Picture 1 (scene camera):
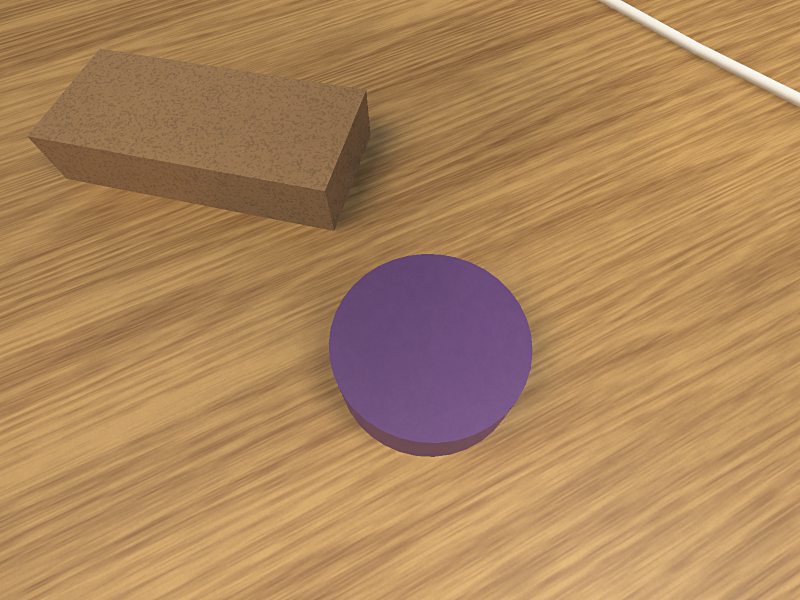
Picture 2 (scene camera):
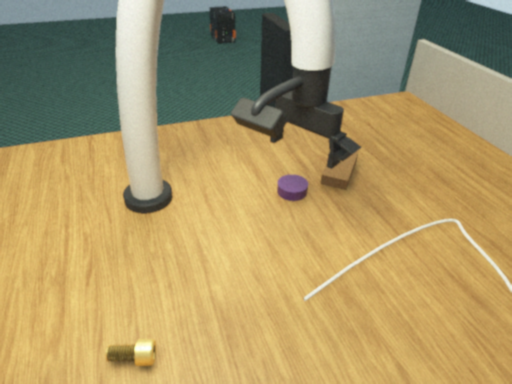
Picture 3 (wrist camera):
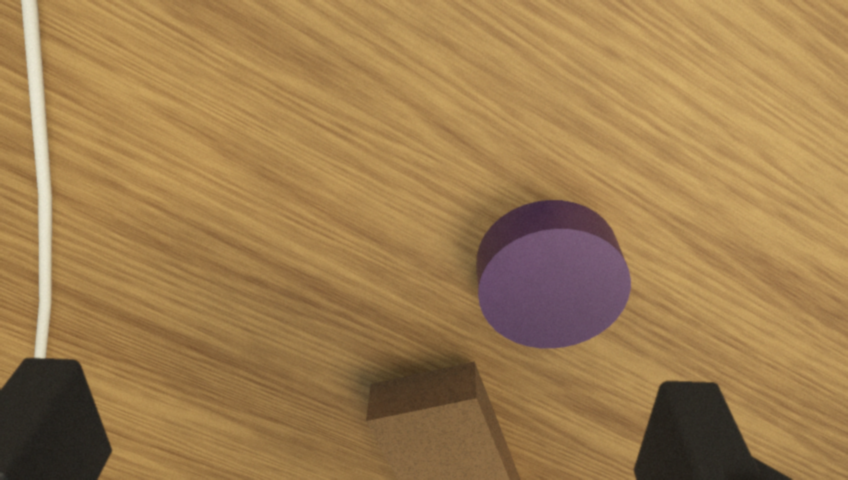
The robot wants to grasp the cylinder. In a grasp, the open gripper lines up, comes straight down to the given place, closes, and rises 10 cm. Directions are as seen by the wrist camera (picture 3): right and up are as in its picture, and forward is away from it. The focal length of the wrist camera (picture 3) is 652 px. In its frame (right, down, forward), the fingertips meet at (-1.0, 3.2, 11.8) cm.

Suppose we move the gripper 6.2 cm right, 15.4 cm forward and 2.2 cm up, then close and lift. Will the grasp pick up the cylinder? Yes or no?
Yes
